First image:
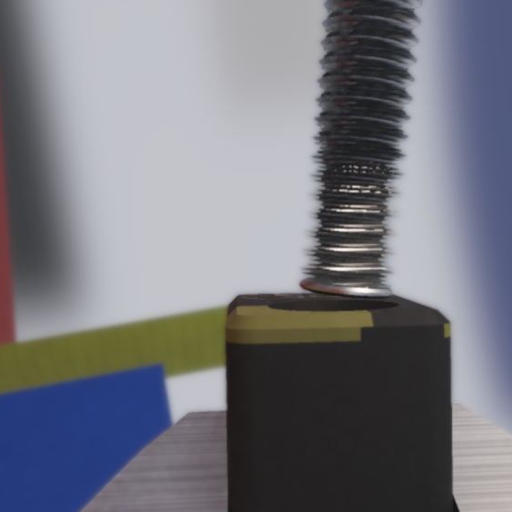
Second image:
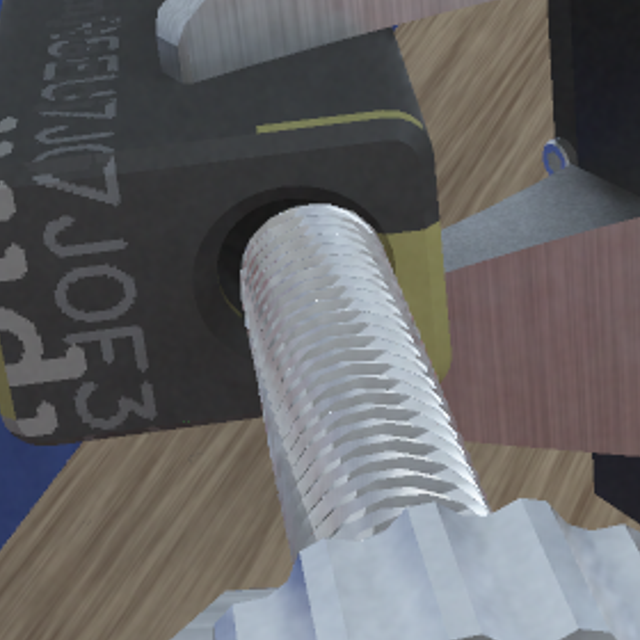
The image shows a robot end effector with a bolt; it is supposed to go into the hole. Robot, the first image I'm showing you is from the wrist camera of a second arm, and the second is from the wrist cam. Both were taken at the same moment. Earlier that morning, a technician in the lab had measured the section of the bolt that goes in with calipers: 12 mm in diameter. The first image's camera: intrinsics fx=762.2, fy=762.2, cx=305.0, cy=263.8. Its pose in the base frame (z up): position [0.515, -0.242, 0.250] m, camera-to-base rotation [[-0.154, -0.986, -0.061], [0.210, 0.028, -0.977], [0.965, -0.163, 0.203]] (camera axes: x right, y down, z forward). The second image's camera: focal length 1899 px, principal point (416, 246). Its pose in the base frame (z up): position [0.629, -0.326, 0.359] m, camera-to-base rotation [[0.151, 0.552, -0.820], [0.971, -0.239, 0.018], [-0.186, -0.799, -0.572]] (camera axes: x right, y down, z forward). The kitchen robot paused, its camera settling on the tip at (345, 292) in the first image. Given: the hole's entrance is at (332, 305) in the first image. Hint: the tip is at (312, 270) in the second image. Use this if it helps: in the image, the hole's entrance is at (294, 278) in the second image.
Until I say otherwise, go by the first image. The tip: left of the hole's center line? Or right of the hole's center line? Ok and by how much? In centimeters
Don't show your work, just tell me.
right, 0.15 cm
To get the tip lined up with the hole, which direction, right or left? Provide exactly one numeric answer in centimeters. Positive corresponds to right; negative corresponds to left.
-0.15
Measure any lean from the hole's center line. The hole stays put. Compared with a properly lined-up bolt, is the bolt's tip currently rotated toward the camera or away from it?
The tip is rotated 2° away from the camera.
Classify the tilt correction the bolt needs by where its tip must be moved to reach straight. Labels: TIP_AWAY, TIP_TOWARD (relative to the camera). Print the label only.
TIP_TOWARD
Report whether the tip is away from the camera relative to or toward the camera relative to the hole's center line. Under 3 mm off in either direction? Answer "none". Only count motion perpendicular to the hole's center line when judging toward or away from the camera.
none
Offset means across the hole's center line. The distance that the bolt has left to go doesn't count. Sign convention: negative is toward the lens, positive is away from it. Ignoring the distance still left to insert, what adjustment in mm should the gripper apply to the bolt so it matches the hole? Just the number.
1.2
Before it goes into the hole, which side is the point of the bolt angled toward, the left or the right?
It's angled toward the left.
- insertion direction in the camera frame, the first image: [0.02, 1.00, 0.03]
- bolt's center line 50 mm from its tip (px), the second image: (405, 582)
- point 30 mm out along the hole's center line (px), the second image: (324, 481)
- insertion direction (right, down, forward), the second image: [-0.12, -0.43, 0.89]
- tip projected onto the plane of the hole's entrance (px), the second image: (310, 261)
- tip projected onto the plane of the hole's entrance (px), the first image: (345, 305)
